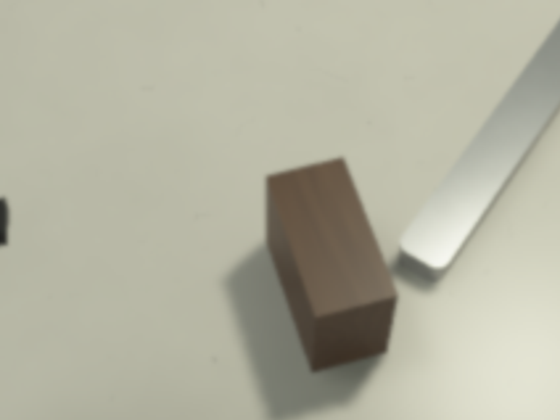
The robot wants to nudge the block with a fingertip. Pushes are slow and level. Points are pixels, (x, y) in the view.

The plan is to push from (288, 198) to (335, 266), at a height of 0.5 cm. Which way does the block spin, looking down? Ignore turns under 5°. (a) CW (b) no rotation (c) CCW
a
